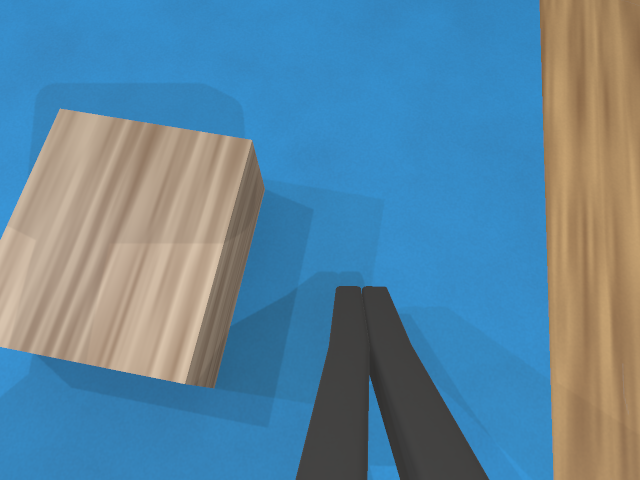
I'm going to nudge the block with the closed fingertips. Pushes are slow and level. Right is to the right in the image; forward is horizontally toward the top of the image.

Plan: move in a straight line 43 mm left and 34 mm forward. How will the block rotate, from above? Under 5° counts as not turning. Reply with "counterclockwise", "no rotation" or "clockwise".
counterclockwise

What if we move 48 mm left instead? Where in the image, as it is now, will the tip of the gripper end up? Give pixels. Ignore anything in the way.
[168, 302]

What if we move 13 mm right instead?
[413, 302]
